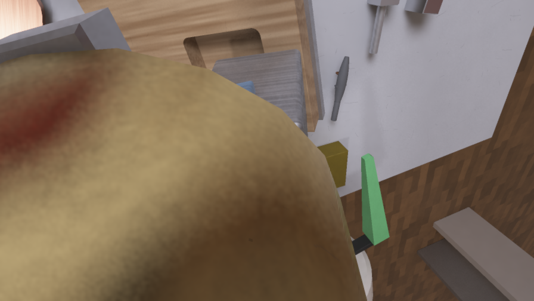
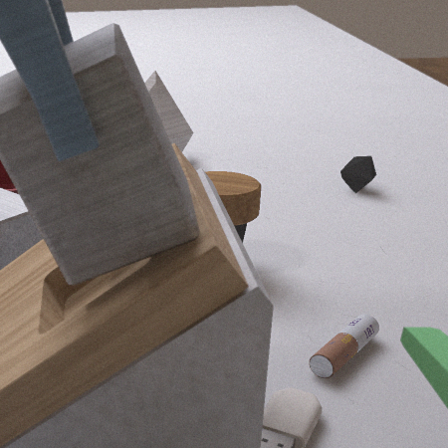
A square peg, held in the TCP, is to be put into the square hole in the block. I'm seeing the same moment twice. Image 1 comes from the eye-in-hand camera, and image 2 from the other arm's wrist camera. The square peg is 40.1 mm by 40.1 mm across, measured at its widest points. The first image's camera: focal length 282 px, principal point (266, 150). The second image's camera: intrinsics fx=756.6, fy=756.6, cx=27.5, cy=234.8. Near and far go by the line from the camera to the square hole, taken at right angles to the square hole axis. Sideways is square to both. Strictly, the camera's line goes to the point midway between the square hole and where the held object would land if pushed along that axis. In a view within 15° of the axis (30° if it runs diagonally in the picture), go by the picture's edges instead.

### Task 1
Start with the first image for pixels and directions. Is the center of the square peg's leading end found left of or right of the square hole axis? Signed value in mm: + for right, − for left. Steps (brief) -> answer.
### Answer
Leading end at (263, 91), square hole at (230, 74)
Gap along the axis ≈ 5.3 mm
Pushed straight in, it lands at (267, 86)
Its miss has a component of 36.1 px right
Scale that way ≈ 1.96 px/mm
Offset = 36.1 / 1.96 = 18.4 mm
Answer: 18.4
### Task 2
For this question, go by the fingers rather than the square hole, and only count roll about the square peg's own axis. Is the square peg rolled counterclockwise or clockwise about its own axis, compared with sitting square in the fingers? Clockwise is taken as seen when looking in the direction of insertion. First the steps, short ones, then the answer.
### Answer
Across its leading end, its midline runs from (228, 95) to (301, 86)
Square in the fingers, that would run from (228, 97) to (301, 84)
So it's rolled about 3° clockwise
Answer: Clockwise
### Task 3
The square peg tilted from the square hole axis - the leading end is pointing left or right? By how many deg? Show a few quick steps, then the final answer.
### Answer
Leading end at (263, 91)
10 mm back along its center line: (262, 102)
If it were straight, that would be at (257, 101)
The difference has a component of 4.2 px right
At about 2.1 px/mm, that's 4.2 / 2.1 = 2.0 mm
Its back end leans asin(2.0 / 10) = 12° that way, so its leading end points left
Answer: 12 degrees left
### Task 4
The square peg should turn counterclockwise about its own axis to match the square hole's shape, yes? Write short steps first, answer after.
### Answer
Across its leading end, its midline runs from (228, 95) to (301, 86)
Matched to the square hole, that would run from (228, 97) to (301, 84)
So it's rolled about 4° clockwise
Answer: Yes
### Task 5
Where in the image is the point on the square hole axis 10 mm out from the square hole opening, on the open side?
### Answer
(223, 83)
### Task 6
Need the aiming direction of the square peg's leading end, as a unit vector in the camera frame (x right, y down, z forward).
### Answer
[0.07, -0.68, 0.73]
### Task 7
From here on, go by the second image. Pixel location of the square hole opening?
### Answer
(93, 268)
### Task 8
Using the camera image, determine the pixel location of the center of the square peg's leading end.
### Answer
(131, 232)
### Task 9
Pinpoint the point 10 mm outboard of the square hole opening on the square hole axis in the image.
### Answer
(73, 245)
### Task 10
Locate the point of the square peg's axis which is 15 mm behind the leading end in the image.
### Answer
(111, 191)
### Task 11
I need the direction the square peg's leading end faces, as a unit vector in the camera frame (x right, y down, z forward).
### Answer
[0.45, 0.81, 0.38]
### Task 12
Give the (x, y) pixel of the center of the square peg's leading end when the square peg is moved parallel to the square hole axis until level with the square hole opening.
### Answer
(142, 245)
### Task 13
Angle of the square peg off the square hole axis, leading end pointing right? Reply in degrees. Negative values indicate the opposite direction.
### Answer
-12
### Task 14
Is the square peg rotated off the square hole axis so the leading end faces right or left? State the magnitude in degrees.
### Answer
12 degrees left
